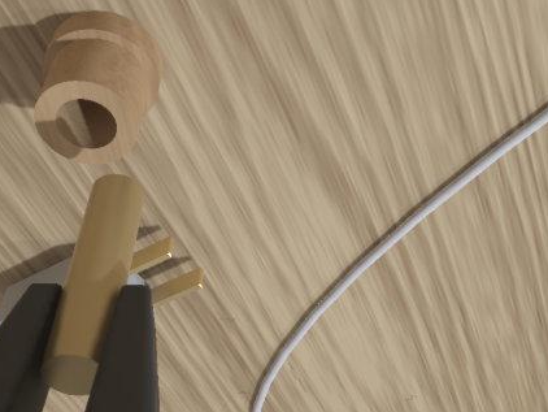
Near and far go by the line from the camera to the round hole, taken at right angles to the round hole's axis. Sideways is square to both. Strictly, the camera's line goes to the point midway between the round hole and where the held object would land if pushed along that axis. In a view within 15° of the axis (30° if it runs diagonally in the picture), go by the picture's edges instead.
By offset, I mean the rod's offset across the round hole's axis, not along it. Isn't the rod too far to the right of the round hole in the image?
Yes

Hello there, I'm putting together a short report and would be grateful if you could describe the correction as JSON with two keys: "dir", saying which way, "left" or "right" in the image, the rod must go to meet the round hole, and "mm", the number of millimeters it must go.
{"dir": "left", "mm": 9.0}
